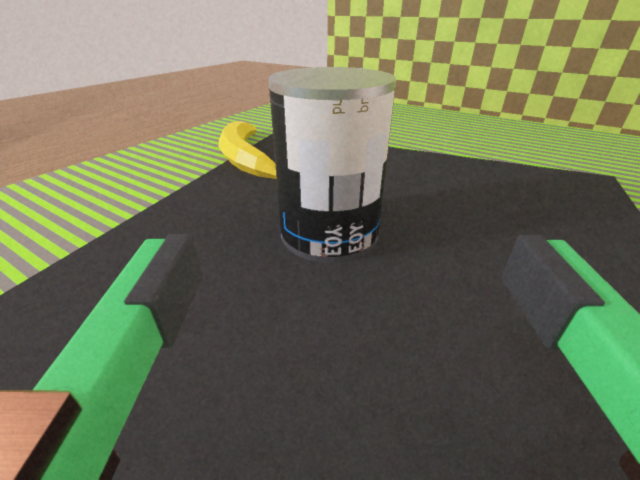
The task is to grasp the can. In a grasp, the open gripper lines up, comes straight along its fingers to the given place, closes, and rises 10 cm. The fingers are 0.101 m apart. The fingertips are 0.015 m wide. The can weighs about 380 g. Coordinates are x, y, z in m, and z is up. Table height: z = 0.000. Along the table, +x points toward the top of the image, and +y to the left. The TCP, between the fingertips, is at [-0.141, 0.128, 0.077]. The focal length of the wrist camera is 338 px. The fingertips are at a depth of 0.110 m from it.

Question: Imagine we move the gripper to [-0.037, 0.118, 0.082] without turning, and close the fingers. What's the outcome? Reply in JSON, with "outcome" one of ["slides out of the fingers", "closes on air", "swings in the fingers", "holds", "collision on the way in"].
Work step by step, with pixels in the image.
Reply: Open fingertips: [268, 137] and [444, 137]
Their height above the table: 0.082 m
Way in: clear.
The fingers overlap it by 0.012 m from their tips.
They meet a corner or a slope.
That's too steep for friction to hold.
Answer: {"outcome": "slides out of the fingers"}

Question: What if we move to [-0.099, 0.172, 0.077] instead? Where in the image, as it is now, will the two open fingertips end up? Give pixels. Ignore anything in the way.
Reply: [124, 196] and [359, 197]

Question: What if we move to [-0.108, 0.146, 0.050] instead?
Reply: [192, 257] and [414, 258]

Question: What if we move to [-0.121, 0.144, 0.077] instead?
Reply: [171, 223] and [439, 223]
